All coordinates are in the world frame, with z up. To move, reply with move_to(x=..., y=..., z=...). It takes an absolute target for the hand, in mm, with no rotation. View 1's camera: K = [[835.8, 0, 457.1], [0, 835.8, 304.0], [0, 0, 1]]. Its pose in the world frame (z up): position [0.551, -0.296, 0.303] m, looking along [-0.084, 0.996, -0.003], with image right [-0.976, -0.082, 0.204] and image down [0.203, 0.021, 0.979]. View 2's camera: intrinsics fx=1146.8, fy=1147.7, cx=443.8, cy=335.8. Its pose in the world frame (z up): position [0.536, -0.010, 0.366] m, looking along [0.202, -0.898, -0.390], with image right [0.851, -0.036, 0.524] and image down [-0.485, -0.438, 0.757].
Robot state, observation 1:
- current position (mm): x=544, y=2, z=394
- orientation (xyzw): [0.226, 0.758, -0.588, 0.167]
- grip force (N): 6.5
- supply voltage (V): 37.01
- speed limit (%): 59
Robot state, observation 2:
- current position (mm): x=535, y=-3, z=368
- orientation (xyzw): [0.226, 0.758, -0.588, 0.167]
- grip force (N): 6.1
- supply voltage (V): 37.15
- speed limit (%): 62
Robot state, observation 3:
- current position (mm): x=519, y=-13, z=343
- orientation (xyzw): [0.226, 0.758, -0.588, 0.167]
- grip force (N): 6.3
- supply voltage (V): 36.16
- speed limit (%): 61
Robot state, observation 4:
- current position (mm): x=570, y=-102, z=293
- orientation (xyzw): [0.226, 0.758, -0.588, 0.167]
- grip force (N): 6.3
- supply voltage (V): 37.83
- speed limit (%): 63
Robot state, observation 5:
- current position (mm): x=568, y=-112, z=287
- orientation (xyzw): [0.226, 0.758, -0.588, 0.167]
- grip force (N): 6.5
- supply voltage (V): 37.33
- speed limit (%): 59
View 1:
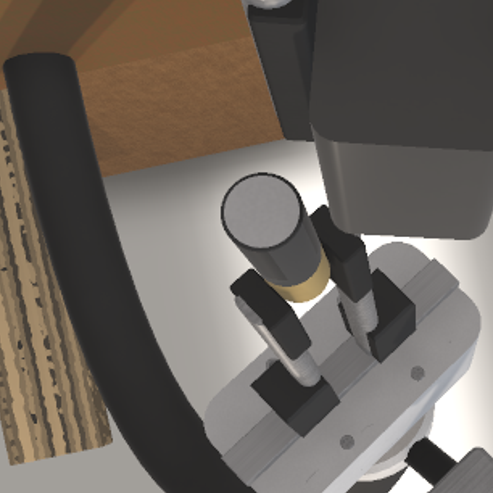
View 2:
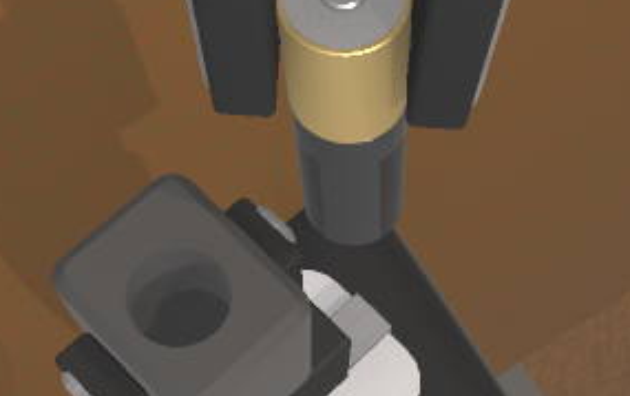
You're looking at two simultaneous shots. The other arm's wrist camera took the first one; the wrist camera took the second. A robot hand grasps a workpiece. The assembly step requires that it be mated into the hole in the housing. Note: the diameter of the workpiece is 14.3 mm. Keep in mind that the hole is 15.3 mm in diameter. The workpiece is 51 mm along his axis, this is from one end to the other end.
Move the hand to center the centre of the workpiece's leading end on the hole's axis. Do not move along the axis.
move_to(x=540, y=-111, z=286)
